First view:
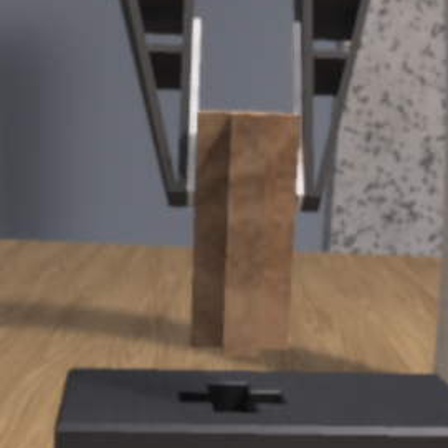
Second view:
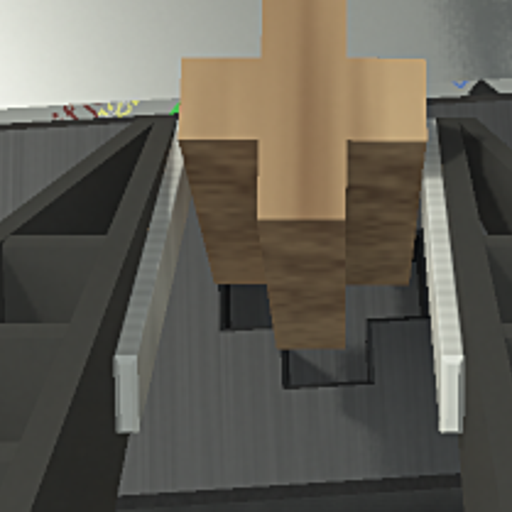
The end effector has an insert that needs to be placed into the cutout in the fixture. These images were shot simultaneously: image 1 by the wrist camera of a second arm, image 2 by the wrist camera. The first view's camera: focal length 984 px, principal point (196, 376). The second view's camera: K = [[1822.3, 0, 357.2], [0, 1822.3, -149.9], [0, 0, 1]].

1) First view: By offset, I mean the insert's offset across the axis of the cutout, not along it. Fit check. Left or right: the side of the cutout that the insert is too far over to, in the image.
Right

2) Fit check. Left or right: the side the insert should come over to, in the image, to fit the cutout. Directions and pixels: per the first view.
Left

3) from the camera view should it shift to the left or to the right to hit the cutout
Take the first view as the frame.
to the left
